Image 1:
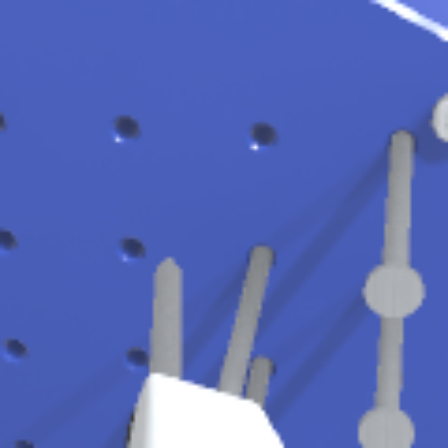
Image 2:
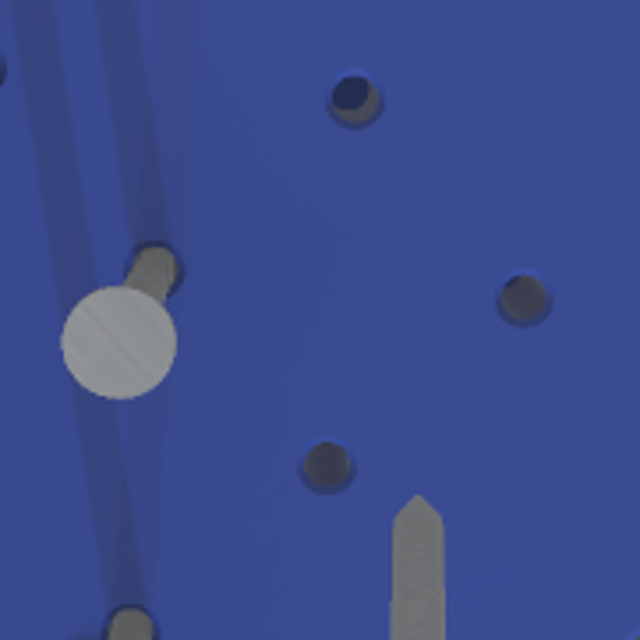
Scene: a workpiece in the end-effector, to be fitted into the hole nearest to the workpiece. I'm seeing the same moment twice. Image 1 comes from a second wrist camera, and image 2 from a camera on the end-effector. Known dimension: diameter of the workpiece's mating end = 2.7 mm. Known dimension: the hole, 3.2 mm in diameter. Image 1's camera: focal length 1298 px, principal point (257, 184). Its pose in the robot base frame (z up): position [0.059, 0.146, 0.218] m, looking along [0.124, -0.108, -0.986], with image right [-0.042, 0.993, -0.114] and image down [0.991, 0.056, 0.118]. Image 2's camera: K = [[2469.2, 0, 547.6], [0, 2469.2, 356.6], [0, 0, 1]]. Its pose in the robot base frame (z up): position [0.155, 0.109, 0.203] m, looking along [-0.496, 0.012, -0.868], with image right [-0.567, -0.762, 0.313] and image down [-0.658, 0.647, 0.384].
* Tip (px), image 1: (169, 259)
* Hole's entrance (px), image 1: (262, 137)
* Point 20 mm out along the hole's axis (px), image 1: (241, 208)
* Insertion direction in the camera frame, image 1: [0.12, -0.44, 0.89]
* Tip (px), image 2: (418, 498)
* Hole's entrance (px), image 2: (327, 465)
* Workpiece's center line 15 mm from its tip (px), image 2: (418, 613)
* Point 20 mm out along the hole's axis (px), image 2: (332, 526)
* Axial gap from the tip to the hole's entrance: 32.2 mm
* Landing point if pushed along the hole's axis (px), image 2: (393, 406)
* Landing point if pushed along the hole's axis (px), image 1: (214, 135)
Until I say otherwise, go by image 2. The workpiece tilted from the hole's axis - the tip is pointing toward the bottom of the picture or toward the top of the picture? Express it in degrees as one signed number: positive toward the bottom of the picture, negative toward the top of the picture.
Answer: -11.6
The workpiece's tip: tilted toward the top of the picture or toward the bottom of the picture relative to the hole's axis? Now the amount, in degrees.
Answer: Up, 11.6°
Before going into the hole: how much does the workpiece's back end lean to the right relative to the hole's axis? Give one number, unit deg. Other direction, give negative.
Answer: -3.1
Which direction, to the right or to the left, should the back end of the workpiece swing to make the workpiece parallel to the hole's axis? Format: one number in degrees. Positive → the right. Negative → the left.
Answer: 3.1
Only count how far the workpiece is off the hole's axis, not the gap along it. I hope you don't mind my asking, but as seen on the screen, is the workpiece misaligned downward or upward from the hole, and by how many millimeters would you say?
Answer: Upward, 4.1 mm
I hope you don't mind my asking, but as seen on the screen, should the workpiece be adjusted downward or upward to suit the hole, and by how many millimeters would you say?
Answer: Downward, 4.1 mm
